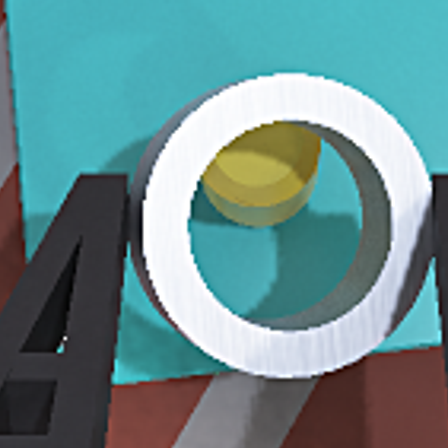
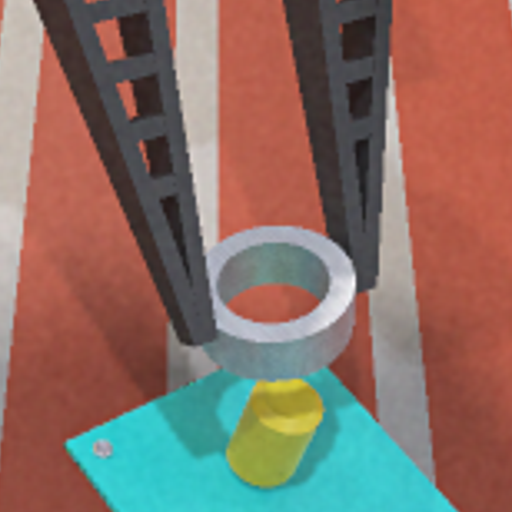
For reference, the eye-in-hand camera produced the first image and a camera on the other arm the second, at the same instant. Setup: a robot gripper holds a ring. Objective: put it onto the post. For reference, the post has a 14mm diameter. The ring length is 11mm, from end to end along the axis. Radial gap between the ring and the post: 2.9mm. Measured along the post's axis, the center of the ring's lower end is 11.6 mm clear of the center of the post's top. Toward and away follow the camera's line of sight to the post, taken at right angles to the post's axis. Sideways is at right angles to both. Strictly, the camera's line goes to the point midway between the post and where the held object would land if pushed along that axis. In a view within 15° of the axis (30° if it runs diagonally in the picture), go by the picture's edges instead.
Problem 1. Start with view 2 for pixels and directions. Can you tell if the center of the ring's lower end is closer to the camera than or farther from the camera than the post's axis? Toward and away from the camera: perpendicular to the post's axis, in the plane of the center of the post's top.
Farther
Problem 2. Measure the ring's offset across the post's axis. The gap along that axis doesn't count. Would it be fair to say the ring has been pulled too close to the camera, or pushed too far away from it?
pushed
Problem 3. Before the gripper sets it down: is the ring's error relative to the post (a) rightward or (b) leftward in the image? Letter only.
b
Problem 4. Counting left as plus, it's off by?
8 mm
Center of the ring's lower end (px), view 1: [266, 219]
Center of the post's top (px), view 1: [256, 140]
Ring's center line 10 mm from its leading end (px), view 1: [289, 224]
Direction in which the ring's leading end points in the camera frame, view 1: [-0.22, 0.07, 0.97]
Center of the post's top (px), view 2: [289, 397]
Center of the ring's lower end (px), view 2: [273, 323]
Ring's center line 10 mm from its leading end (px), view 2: [272, 286]
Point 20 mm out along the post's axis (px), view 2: [321, 332]
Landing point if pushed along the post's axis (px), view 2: [257, 360]
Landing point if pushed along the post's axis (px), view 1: [267, 232]
